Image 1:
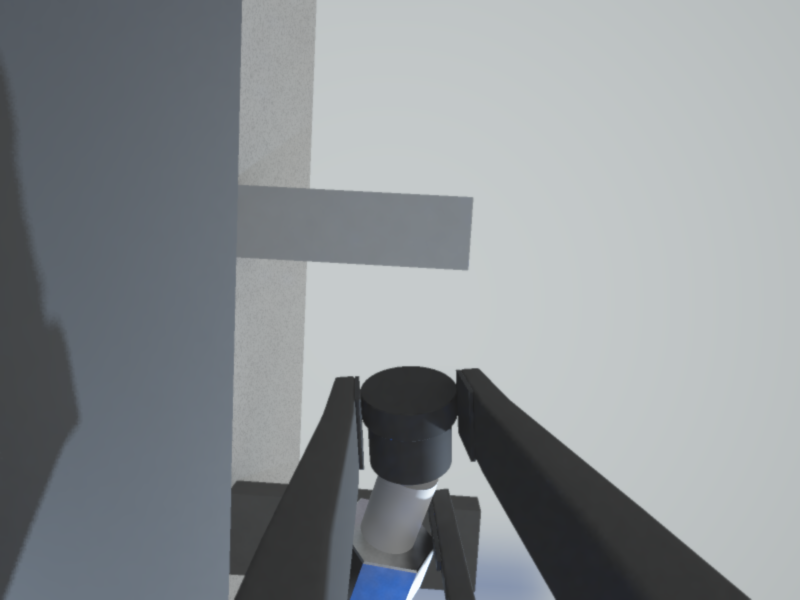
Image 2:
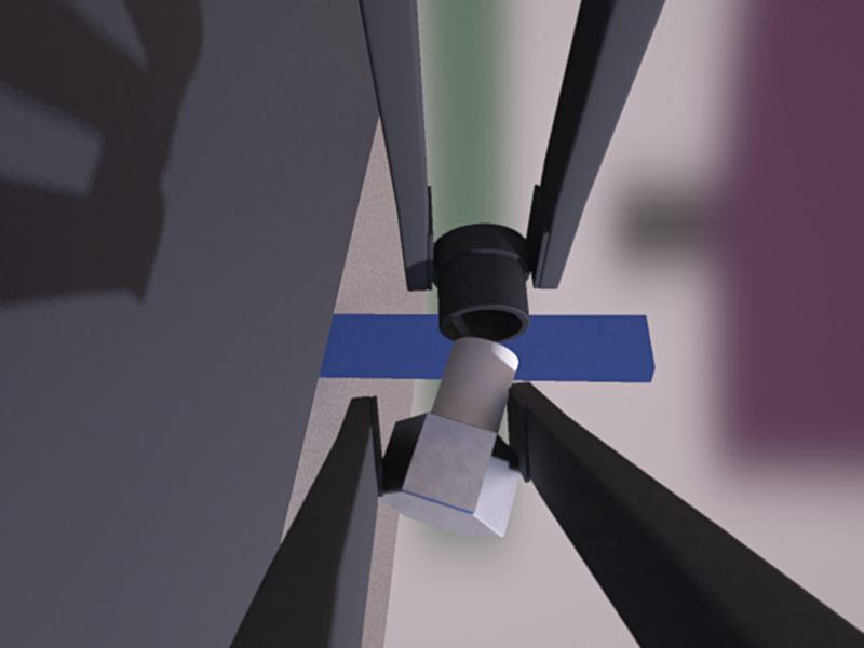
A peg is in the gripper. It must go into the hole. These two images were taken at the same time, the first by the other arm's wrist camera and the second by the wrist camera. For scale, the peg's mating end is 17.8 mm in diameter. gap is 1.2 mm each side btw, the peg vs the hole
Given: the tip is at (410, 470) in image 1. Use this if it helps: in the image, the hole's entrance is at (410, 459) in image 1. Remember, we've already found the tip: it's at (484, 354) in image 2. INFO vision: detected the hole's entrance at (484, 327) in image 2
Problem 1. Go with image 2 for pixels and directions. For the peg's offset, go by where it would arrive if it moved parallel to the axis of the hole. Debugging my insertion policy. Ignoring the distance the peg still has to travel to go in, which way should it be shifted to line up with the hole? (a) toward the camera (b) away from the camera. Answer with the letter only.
a
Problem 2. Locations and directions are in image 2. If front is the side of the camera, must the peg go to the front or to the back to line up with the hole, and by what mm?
To the front, 3.4 mm.
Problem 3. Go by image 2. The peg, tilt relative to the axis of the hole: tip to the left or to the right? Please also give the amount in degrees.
18.6° right
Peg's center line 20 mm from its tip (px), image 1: (391, 521)
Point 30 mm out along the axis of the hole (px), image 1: (413, 539)
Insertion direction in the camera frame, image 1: [-0.04, -0.93, -0.37]
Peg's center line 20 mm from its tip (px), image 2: (464, 423)
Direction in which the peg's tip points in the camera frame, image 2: [0.30, -0.85, 0.42]
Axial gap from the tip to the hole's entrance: 6.4 mm
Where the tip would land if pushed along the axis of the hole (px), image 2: (483, 332)
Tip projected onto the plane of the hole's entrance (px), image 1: (409, 452)
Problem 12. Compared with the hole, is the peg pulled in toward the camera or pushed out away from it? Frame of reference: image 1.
Pushed out
